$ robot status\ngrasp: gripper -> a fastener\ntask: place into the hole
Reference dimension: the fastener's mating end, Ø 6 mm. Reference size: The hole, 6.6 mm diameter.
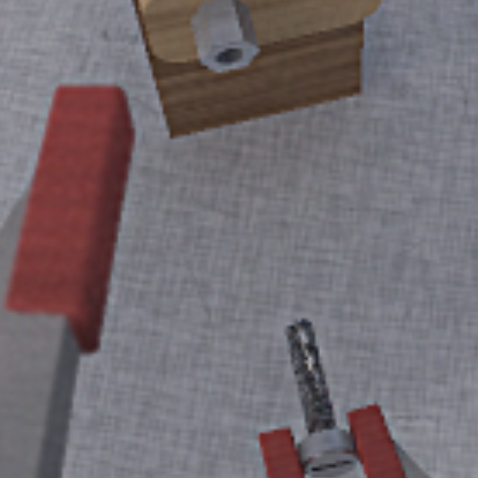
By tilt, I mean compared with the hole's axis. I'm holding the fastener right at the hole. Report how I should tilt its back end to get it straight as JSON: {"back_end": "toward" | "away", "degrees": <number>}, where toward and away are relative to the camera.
{"back_end": "away", "degrees": 17}
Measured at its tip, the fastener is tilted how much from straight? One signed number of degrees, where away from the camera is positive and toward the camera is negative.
+17°
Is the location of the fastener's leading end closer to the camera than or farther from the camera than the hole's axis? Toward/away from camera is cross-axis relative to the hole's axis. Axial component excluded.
Farther
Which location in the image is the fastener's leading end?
[298, 326]
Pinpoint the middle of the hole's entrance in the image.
[230, 56]
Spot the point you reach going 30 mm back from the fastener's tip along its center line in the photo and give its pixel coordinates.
[327, 448]
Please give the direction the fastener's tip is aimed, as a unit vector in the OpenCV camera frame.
[-0.23, -0.63, 0.74]
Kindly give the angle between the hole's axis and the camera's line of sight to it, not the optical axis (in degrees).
59°
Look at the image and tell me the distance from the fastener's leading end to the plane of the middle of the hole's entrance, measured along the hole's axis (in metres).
0.064 m
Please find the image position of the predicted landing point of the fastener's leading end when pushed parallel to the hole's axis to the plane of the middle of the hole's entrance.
[231, 72]
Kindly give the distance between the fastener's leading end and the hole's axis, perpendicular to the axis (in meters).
0.007 m
